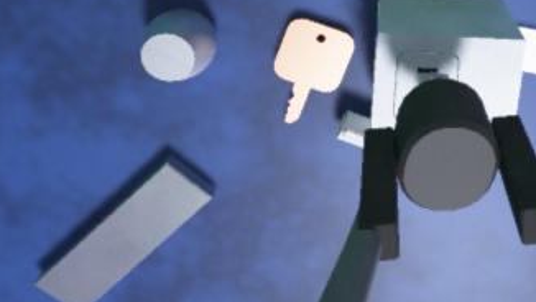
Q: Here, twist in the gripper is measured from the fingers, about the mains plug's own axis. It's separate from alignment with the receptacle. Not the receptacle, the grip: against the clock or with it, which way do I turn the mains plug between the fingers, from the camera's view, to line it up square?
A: against

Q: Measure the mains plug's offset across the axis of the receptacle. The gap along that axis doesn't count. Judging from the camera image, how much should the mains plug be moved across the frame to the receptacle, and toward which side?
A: 2.5 mm toward the left

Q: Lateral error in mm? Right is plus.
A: 2.5 mm

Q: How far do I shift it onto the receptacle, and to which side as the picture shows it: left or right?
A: 2.5 mm to the left

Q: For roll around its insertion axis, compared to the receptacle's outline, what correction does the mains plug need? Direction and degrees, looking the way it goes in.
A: Counterclockwise 8.6°

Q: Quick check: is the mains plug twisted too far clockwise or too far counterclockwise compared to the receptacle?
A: clockwise

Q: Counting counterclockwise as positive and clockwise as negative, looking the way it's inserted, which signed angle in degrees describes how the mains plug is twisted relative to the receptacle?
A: -8.6°

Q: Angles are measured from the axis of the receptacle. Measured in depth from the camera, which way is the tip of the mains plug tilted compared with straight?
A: Toward the camera

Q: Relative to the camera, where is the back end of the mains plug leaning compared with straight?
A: Away from the camera
